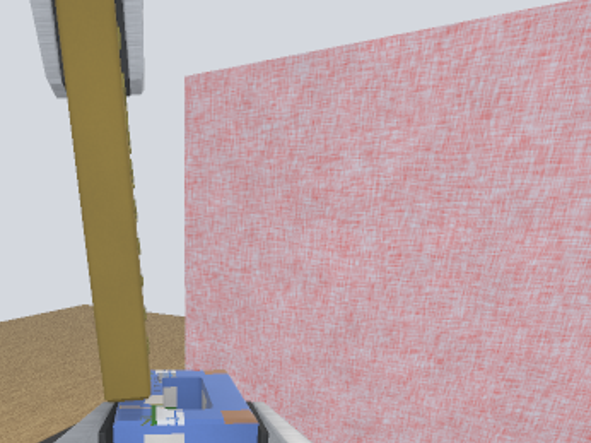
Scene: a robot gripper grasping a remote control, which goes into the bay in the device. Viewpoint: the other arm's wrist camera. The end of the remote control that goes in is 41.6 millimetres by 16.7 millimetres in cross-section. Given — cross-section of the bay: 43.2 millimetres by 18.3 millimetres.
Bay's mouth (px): (184, 391)
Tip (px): (130, 389)
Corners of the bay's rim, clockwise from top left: (161, 377), (201, 376), (214, 409), (163, 410)
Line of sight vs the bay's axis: 72 deg
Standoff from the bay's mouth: 2.1 mm
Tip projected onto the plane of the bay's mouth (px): (130, 394)

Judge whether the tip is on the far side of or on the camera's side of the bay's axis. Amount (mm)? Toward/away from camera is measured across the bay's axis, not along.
Can't tell exactly from this view: probably between 4.0 mm to the camera's side and 6.0 mm to the far side. I'd look again from closer, or from another side.

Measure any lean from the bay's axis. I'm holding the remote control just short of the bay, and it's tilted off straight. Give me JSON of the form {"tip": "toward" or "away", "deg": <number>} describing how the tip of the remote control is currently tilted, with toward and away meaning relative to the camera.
{"tip": "toward", "deg": 5}

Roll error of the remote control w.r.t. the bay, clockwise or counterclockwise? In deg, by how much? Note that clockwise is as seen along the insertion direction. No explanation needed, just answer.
Counterclockwise, 1 deg

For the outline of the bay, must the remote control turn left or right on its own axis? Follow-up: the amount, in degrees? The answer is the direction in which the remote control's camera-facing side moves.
Left, 1 deg

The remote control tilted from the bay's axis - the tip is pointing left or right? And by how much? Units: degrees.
Right, 4 deg
